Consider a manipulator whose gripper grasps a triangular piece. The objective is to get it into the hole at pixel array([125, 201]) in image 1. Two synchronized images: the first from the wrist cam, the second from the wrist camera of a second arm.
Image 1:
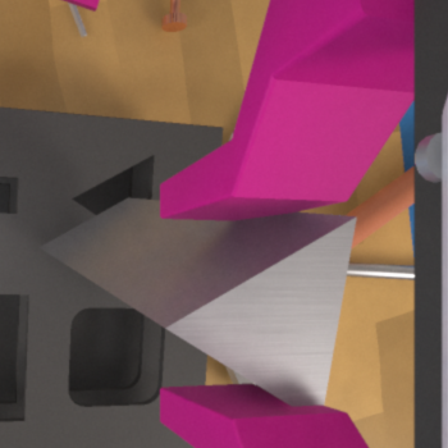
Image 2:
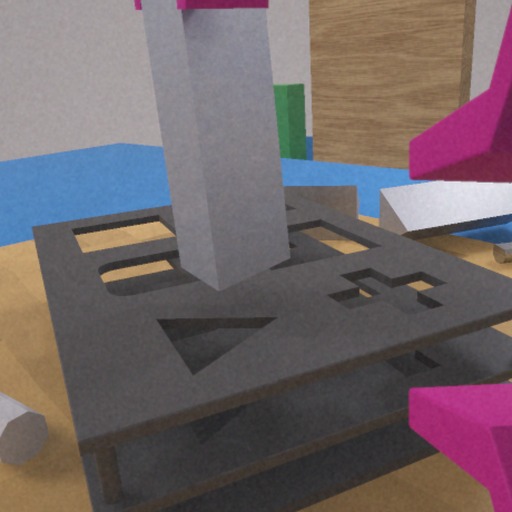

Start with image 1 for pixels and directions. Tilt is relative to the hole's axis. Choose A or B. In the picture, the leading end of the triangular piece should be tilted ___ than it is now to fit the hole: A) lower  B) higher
A
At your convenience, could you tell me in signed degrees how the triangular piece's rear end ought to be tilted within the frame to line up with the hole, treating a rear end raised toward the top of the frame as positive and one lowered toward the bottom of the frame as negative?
+6°
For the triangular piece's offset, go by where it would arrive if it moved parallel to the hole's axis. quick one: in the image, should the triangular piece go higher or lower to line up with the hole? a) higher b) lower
a
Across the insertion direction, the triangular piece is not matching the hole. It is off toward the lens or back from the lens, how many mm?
Toward the lens, 18 mm.
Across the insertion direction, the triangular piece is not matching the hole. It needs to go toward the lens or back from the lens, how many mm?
Back from the lens, 18 mm.
